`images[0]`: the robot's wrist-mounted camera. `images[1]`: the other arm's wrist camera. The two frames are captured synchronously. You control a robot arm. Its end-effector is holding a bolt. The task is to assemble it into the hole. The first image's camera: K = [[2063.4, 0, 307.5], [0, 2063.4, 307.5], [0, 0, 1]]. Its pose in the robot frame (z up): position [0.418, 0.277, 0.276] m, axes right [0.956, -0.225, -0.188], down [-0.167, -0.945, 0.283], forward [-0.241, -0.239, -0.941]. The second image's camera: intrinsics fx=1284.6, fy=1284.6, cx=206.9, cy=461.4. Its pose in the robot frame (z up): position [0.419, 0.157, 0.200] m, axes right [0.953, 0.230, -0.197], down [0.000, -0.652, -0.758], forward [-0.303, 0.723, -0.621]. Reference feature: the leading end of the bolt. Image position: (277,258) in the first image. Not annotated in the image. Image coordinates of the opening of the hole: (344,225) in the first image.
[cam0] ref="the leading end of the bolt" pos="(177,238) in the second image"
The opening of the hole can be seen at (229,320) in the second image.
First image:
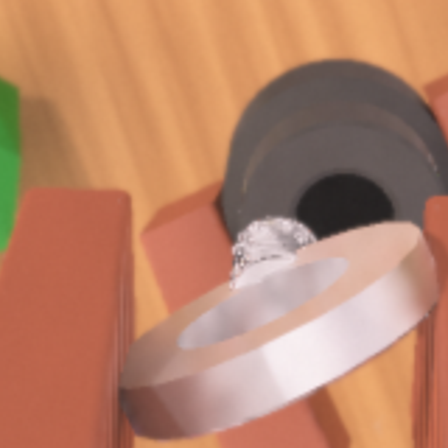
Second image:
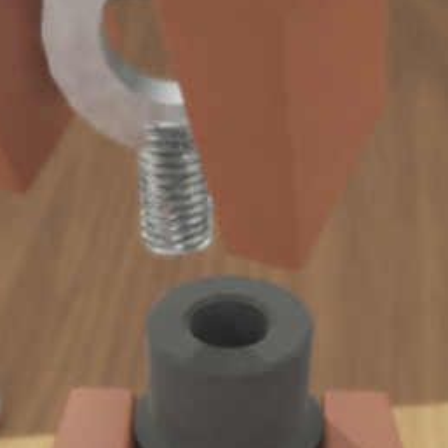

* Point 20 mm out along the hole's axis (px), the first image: (353,292)
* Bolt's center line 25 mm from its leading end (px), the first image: (275,359)
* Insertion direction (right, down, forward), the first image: [-0.01, -0.24, 0.97]
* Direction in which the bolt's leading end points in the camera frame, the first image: [-0.01, -0.24, 0.97]
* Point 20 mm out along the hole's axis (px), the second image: (232,107)
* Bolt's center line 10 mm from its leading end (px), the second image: (175,129)
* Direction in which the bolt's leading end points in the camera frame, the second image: [0.00, 0.74, 0.67]
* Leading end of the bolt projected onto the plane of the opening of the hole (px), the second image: (178,310)
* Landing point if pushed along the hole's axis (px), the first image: (277,235)
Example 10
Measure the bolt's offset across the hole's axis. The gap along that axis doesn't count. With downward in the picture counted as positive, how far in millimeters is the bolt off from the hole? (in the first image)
+0.7 mm
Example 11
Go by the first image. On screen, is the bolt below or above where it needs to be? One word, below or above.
below
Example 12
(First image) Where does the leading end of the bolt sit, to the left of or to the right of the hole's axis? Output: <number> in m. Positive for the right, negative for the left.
-0.0047
